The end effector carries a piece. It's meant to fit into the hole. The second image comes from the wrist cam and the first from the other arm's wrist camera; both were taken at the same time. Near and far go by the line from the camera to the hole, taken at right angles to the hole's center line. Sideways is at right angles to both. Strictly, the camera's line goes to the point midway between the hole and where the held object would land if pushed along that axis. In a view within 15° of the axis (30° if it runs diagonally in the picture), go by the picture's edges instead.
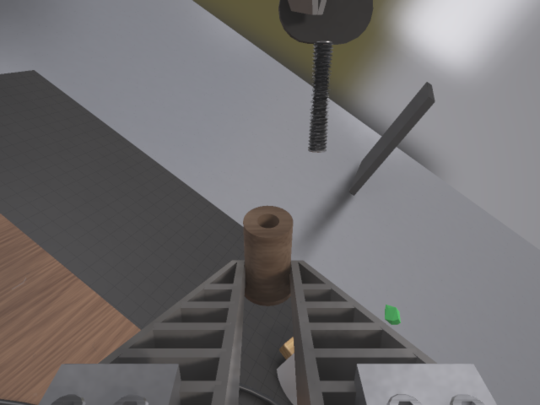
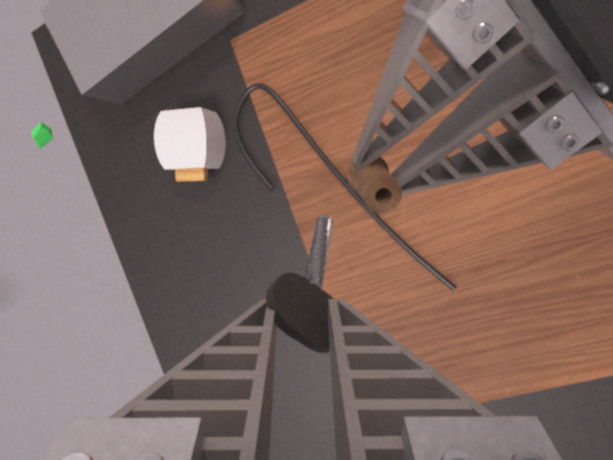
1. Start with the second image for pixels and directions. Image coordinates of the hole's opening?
[383, 195]

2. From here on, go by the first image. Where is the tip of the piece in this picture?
[317, 151]

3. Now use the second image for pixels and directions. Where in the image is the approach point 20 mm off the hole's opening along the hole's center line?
[402, 222]

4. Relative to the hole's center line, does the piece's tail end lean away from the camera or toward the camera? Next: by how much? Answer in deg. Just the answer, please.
Away, 6°

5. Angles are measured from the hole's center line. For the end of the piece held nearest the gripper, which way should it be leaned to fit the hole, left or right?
right

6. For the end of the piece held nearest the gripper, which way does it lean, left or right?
left

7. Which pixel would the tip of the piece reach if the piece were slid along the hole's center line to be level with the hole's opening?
[320, 207]

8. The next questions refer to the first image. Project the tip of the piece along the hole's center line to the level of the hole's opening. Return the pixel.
[314, 184]

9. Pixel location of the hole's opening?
[268, 220]

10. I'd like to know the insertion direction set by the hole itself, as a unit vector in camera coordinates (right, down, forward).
[-0.01, 0.81, 0.59]

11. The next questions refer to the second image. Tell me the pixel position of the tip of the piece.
[324, 221]

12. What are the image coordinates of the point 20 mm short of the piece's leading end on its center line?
[315, 270]

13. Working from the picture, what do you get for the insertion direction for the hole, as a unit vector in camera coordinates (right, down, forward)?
[-0.10, -0.42, 0.90]

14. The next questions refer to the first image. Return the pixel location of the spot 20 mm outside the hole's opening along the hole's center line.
[269, 147]

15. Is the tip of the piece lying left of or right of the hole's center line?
Right

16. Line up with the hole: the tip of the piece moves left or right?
Left
